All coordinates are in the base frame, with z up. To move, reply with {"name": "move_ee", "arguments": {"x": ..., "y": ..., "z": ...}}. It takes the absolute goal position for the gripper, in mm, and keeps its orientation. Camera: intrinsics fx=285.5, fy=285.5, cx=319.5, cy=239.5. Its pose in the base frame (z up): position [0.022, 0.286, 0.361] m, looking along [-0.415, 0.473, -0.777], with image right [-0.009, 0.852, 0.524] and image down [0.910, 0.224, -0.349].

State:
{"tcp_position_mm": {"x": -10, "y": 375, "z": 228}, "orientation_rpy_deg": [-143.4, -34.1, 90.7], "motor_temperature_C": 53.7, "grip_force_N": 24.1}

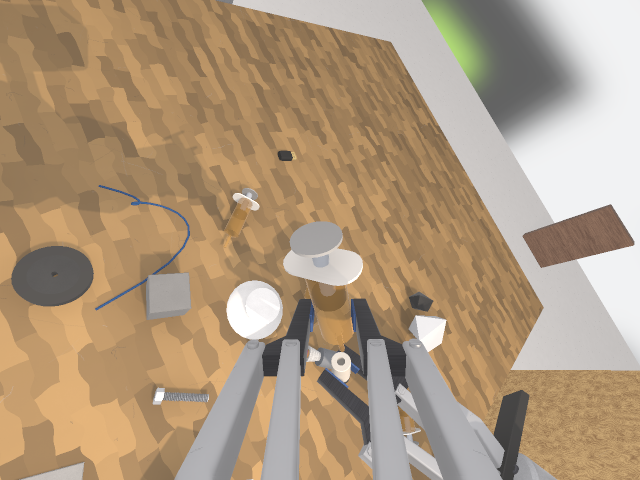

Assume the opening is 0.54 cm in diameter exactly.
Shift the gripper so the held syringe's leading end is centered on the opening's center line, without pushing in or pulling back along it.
{"name": "move_ee", "arguments": {"x": -7, "y": 374, "z": 229}}
